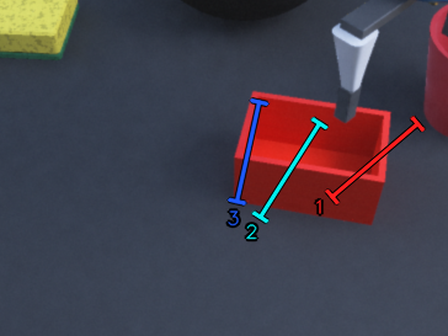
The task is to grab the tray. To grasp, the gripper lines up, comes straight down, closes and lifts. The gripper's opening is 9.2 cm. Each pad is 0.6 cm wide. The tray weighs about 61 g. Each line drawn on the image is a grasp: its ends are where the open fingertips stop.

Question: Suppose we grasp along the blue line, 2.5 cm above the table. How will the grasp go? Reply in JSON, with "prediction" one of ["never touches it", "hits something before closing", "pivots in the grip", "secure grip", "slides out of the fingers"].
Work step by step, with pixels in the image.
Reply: Open fingertips: [236, 201] and [259, 102]
Way in: clear.
The fingers overlap it by 2.1 cm from their tips.
Width at the pads: 6.1 cm
Once gripped, the pads press on it head-on.
Weight: about 61 g
Center of mass: [310, 161], 4.3 cm horizontally from the middle of where it's gripped
The pads can hold that.
Answer: {"prediction": "secure grip"}
